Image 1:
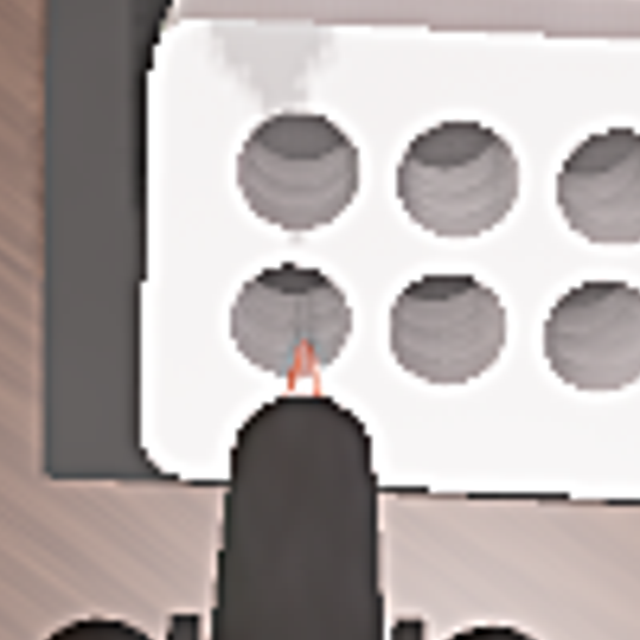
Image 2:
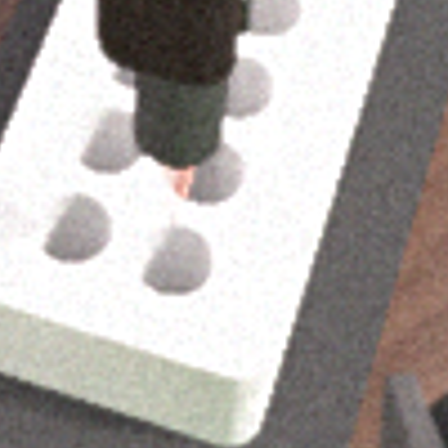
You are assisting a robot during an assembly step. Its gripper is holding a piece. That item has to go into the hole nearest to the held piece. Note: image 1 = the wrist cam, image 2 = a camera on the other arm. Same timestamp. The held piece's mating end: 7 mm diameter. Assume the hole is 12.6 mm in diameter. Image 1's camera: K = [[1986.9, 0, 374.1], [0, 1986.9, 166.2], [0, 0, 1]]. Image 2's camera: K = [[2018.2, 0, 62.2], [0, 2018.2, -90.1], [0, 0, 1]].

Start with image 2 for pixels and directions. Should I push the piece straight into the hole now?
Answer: Yes. It's lined up and straight, so push it straight in.
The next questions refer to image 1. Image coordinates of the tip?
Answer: [305, 347]
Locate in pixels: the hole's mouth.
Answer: [290, 321]
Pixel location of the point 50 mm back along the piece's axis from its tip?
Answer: [298, 602]
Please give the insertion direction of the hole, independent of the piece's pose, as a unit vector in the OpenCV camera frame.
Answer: [-0.02, -0.29, 0.96]
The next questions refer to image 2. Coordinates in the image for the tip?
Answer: [173, 218]
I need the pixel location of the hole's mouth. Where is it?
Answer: [174, 259]
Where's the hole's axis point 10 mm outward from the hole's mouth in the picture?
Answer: [176, 228]
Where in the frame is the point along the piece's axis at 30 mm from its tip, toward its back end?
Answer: [179, 112]
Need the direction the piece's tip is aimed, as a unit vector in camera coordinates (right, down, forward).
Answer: [0.02, 0.60, 0.80]
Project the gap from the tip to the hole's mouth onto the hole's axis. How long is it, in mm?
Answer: 9.4 mm
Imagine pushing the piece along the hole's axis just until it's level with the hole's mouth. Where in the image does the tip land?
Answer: [171, 248]
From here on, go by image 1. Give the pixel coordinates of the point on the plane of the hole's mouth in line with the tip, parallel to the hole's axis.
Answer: [306, 313]
